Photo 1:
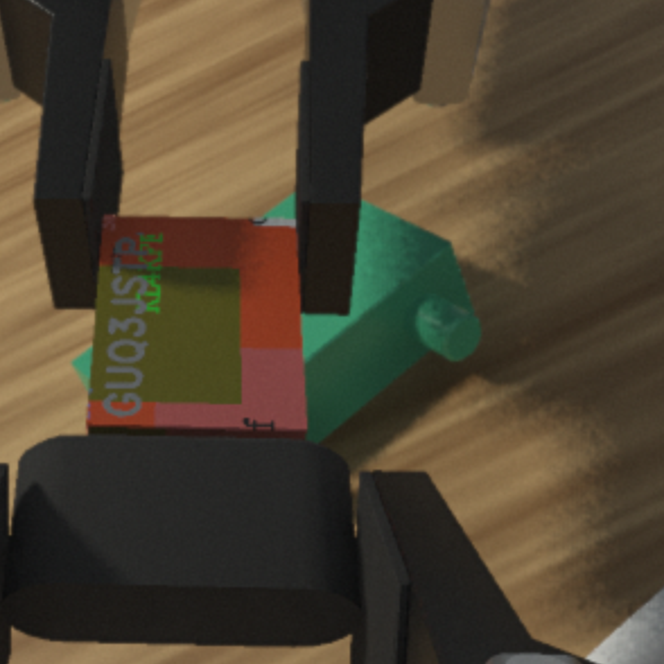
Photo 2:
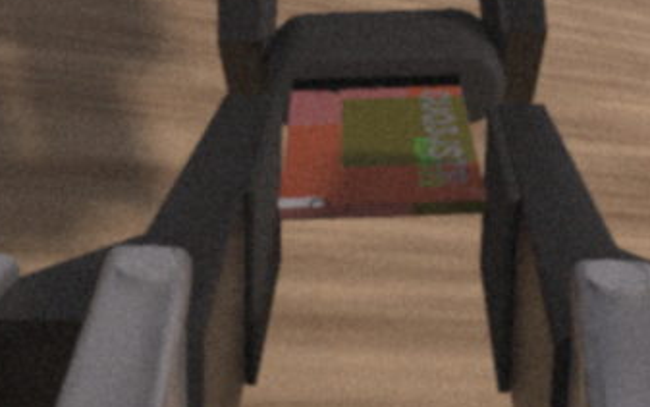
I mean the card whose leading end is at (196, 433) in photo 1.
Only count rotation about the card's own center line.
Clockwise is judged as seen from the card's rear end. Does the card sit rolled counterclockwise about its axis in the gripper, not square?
Yes
